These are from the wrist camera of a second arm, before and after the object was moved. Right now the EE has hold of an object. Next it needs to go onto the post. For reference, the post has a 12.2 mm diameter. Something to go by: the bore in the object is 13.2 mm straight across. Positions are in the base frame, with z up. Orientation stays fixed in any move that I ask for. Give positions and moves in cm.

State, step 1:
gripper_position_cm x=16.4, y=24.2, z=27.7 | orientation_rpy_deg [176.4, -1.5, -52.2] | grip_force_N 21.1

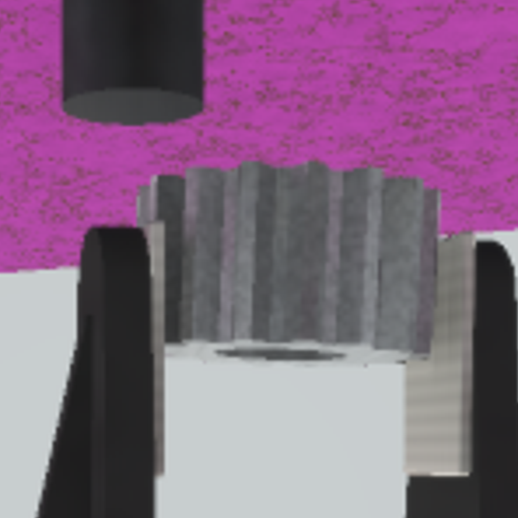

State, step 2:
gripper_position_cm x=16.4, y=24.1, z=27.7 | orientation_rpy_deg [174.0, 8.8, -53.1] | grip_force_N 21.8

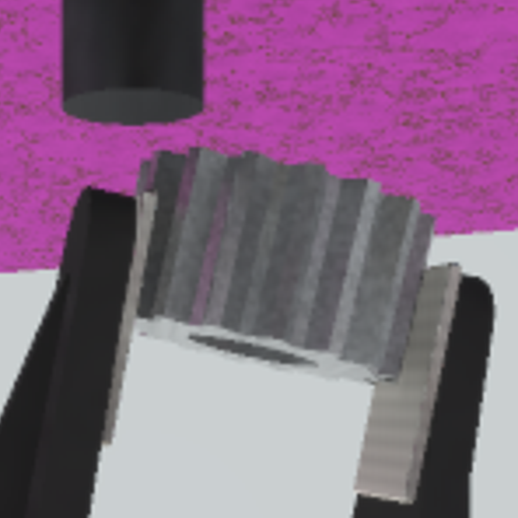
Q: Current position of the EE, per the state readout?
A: x=16.4, y=24.1, z=27.7

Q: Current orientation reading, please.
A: [174.0, 8.8, -53.1]
